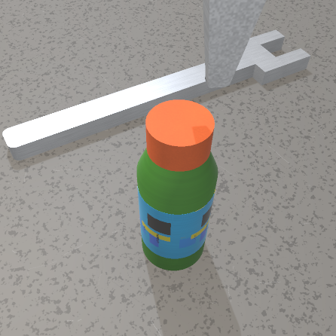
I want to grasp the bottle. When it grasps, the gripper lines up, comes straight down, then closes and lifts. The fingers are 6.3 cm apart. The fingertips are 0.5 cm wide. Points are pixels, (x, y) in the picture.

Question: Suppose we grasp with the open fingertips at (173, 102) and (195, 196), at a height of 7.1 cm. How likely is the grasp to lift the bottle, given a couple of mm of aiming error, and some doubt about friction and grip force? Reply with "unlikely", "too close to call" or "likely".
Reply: too close to call
